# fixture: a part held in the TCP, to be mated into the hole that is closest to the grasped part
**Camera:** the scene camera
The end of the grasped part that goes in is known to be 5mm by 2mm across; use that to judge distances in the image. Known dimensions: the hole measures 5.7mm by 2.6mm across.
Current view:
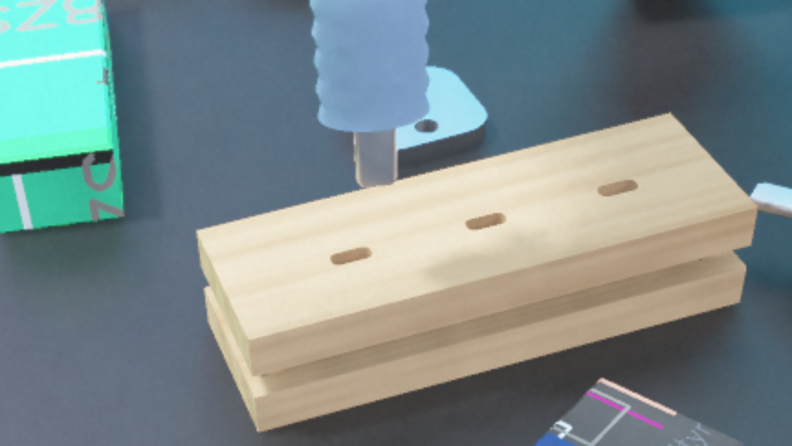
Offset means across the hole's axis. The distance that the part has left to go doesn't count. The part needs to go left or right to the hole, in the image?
Left

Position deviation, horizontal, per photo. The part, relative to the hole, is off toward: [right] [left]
Right

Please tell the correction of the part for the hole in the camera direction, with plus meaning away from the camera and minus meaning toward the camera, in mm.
+3.4 mm

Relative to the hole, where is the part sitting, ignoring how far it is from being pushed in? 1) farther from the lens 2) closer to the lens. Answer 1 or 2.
2

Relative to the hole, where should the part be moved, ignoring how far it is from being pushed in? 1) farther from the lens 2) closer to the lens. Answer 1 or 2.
1

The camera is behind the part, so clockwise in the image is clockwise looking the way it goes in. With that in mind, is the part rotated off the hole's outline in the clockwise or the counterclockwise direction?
It's rotated off in the clockwise direction.

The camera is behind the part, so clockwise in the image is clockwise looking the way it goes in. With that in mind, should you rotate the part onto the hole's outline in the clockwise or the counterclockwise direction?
Rotate it in the counterclockwise direction.

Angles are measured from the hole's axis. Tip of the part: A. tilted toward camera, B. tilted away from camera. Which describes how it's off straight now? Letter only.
A
